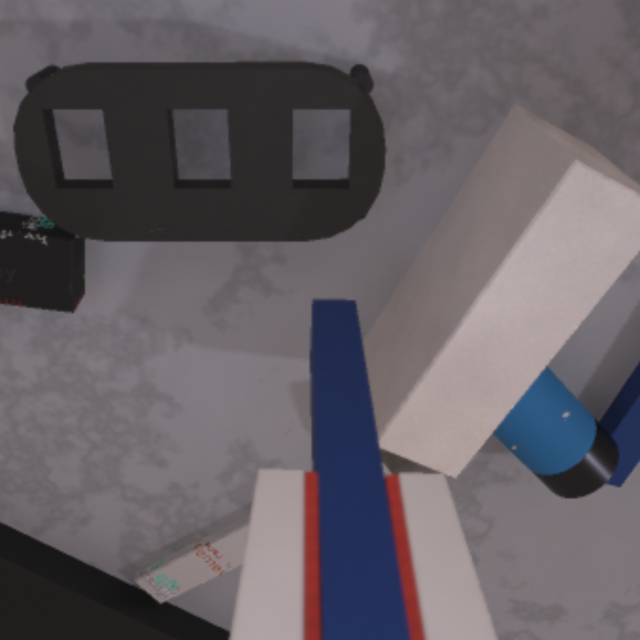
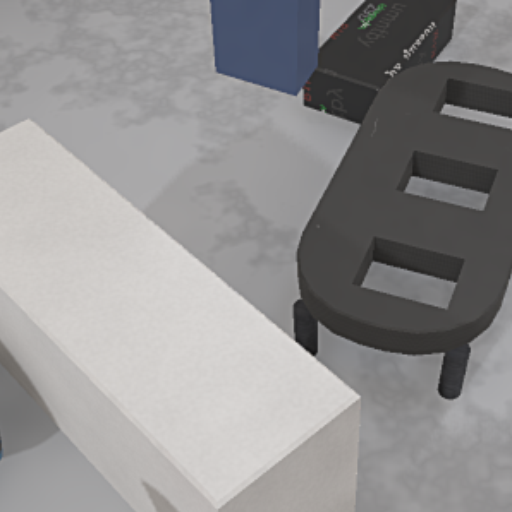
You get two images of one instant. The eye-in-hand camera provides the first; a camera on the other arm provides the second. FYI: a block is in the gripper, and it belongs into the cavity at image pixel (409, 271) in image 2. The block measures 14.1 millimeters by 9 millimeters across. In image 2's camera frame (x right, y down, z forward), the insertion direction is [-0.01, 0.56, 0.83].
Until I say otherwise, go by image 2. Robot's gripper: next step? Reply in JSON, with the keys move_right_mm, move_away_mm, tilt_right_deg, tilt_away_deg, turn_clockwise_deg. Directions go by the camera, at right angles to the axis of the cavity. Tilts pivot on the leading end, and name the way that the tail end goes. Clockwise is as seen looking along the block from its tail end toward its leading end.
{"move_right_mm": 26.1, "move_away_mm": -6.8, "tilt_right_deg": -3, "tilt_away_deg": 1, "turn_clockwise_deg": -2}
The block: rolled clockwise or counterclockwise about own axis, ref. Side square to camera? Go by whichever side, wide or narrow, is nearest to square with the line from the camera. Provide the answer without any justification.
Clockwise
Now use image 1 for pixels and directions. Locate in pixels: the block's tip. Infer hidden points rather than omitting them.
(332,329)
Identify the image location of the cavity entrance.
(321,149)
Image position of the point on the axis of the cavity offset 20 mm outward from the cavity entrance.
(323,176)
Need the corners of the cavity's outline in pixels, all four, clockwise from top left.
(291,109), (352,109), (349,188), (292,188)
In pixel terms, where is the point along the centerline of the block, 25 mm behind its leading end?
(337,394)
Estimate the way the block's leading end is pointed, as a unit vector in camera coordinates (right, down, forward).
[0.00, -0.44, 0.90]
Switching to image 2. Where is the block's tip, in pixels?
(267,69)
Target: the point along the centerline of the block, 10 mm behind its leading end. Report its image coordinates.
(266,11)
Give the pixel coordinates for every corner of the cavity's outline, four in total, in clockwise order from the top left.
(374,236), (465,259), (446,309), (351,284)
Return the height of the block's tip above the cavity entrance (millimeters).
39 mm
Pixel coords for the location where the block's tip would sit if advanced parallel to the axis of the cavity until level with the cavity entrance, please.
(279,244)
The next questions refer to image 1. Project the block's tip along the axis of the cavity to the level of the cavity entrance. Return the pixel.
(327,252)
